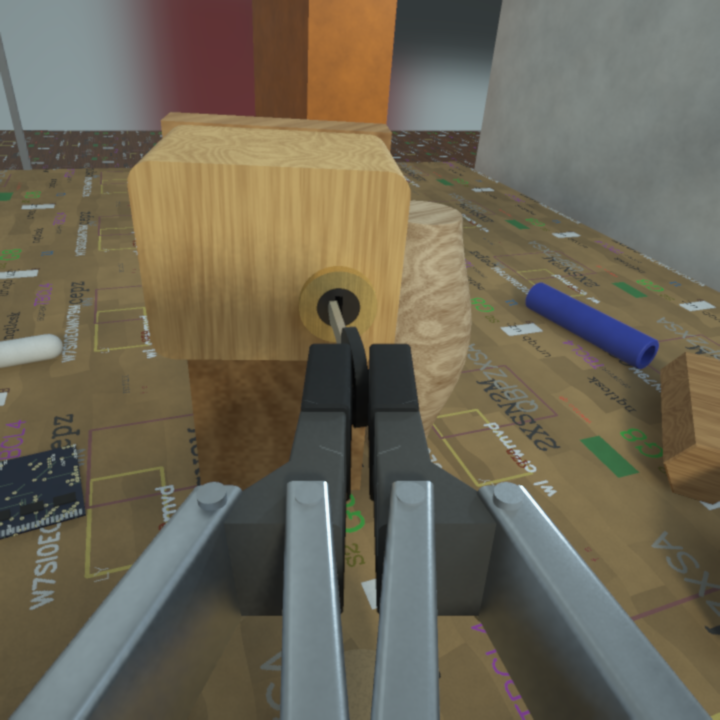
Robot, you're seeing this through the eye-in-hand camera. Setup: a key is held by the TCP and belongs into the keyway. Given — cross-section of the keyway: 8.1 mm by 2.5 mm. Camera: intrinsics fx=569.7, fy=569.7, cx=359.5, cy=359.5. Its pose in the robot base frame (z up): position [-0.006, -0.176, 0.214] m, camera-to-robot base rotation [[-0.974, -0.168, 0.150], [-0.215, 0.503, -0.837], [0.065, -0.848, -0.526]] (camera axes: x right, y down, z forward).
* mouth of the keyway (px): [338, 308]
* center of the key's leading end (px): [331, 308]
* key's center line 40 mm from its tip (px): [355, 380]
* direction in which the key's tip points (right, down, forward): [-0.18, -0.51, 0.84]
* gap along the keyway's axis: 4 mm
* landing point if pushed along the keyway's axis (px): [331, 302]
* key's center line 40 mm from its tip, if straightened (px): [339, 383]
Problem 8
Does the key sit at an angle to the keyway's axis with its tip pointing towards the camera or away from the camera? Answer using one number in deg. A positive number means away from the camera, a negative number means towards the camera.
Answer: 0
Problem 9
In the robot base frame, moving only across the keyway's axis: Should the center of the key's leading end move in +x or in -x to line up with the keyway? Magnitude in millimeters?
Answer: -x, 2 mm
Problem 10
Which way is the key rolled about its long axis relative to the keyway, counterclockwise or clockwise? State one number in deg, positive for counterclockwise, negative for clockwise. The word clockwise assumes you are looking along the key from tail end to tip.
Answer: 4
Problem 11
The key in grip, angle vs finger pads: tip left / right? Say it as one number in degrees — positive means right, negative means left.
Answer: -11
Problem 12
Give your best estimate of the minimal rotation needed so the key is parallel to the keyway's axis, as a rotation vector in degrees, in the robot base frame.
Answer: [-1, 0, -6]
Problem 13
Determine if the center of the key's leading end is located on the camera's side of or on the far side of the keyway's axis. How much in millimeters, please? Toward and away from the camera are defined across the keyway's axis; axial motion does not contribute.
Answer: camera's side, 2 mm
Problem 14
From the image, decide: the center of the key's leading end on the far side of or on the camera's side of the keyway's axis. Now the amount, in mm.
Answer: camera's side, 2 mm
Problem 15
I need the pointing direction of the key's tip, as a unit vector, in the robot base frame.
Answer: [0.39, -0.92, -0.02]
